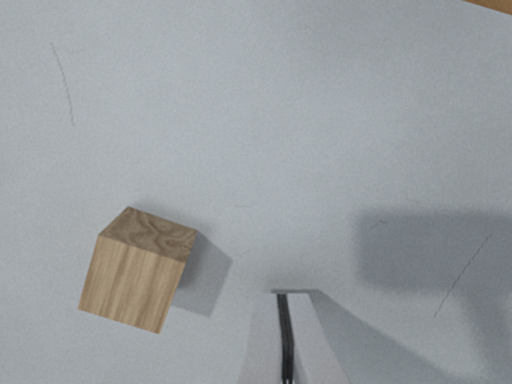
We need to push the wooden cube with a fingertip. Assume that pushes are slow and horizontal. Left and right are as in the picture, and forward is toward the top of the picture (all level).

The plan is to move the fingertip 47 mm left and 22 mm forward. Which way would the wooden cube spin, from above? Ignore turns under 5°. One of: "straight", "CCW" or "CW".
CCW
